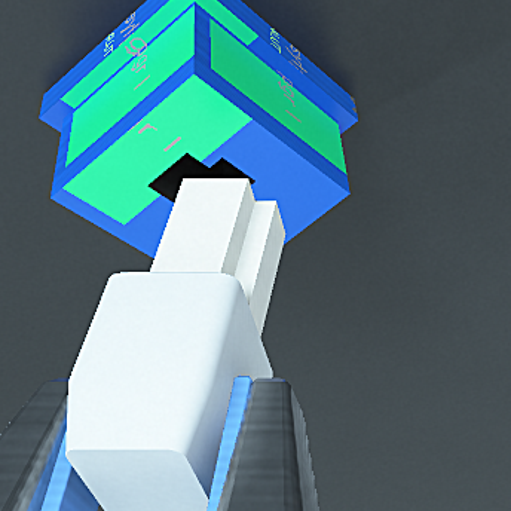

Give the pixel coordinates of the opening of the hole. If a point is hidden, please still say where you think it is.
(206, 195)
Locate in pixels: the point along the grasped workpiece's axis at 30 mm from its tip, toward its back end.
(156, 461)
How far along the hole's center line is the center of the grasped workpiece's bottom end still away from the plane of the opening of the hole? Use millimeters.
14 mm
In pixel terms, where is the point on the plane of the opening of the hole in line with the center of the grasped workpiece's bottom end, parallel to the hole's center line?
(227, 140)
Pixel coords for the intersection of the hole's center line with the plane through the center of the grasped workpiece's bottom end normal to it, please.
(207, 273)
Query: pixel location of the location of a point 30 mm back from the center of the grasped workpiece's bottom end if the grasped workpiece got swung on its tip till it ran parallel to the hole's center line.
(238, 443)
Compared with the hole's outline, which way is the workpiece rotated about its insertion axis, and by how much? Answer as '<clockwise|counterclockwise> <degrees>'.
clockwise 35
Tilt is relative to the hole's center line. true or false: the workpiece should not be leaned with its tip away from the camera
false
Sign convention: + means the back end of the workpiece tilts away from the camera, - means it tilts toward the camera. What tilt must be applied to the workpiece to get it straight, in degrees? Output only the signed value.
-6
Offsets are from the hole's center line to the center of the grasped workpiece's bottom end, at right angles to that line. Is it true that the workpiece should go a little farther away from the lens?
Yes
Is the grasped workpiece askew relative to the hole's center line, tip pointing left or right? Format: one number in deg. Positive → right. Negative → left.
13
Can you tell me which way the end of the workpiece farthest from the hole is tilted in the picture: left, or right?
Left
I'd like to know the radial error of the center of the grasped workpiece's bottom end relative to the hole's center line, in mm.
9 mm
